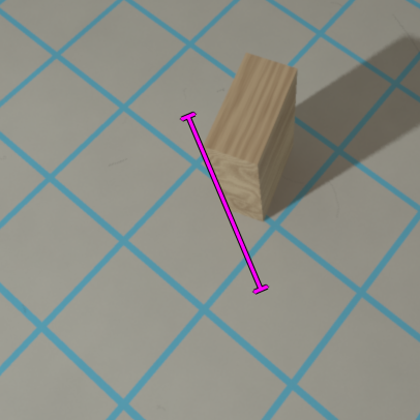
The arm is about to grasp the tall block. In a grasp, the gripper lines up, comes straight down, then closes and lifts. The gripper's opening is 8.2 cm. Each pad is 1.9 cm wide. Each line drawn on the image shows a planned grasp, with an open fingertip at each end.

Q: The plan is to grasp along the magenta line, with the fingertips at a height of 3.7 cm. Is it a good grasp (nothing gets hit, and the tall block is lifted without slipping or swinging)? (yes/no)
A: no
